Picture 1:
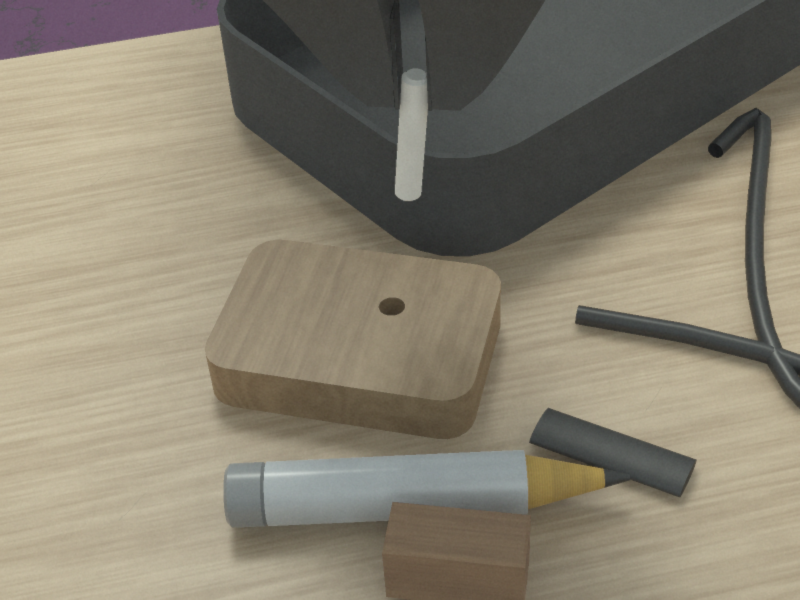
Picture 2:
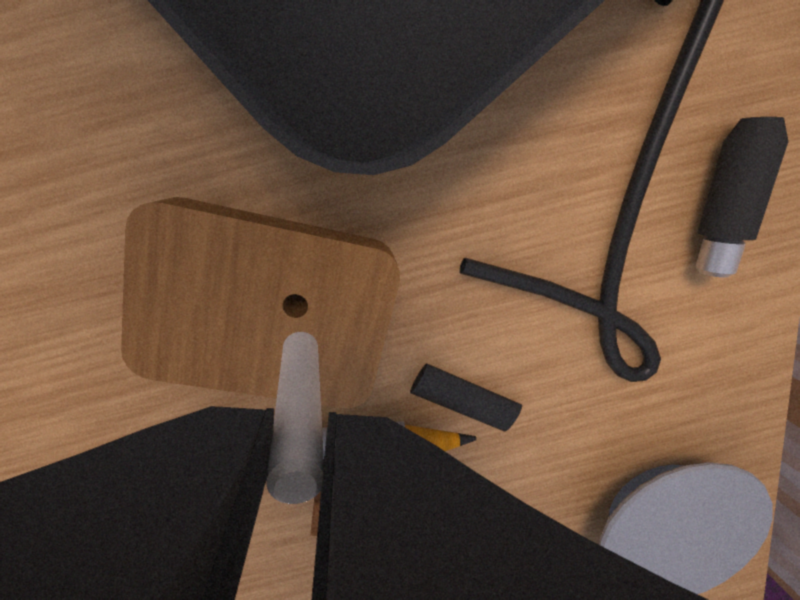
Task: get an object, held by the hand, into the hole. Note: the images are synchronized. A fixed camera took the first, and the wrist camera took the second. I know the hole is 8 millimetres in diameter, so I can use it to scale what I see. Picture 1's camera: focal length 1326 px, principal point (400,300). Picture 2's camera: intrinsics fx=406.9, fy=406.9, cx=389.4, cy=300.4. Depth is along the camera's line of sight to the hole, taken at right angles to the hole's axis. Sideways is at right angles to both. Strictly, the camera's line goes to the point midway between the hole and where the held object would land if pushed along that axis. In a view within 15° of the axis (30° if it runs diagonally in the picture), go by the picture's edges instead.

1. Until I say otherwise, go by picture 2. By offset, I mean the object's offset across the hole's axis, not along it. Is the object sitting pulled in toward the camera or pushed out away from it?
Pulled in toward the camera, 7 mm.
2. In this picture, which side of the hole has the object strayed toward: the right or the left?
It has strayed toward the right.
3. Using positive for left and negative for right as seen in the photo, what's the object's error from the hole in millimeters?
-4 mm
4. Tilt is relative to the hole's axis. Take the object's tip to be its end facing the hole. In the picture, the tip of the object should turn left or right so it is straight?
right
